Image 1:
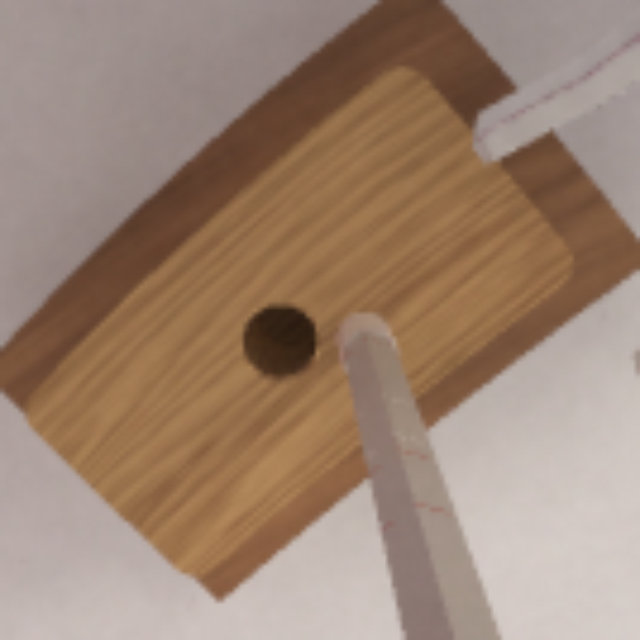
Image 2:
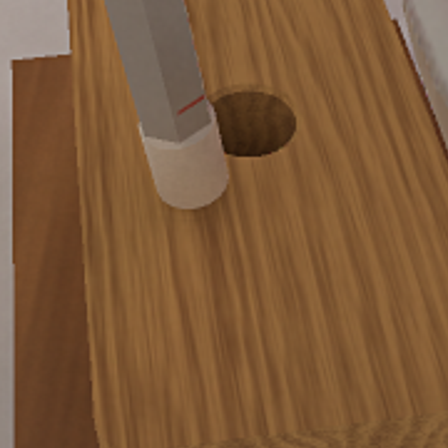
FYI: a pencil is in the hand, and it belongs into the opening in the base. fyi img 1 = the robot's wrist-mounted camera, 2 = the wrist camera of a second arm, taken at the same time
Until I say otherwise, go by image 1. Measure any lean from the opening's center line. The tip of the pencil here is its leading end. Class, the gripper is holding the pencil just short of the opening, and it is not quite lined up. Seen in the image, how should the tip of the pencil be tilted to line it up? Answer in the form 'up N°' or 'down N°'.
down 5°

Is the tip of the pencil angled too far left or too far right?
Too far left

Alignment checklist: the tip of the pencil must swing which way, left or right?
right

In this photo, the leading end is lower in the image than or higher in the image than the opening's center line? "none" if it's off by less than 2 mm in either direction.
none
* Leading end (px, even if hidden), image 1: (363, 336)
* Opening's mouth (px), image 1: (279, 341)
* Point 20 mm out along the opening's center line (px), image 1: (267, 363)
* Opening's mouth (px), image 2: (248, 119)
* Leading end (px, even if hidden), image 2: (193, 184)
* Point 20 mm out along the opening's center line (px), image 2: (247, 16)
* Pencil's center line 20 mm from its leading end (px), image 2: (168, 88)
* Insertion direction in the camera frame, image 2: [0.03, 0.71, 0.71]
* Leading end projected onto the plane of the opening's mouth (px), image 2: (193, 188)
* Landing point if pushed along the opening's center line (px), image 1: (363, 335)

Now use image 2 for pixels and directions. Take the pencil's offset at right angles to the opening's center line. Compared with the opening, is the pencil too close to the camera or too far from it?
Too close
